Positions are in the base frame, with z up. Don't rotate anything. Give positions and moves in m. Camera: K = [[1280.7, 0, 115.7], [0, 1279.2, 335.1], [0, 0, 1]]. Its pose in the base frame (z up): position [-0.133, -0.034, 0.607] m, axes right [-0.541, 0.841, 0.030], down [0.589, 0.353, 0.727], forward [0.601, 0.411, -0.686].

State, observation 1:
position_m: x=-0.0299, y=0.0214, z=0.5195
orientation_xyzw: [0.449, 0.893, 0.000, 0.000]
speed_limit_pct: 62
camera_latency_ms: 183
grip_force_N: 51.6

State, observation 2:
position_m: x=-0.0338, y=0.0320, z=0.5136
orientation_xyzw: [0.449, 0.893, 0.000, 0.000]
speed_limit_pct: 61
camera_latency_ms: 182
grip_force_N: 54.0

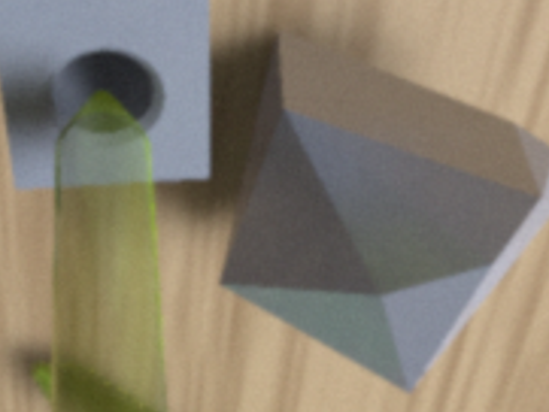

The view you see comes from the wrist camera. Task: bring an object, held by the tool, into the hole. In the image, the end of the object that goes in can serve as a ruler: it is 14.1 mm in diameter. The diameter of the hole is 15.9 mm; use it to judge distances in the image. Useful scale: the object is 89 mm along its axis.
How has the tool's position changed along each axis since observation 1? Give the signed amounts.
x=-0.0039, y=0.0106, z=-0.0059
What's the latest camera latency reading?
182 ms
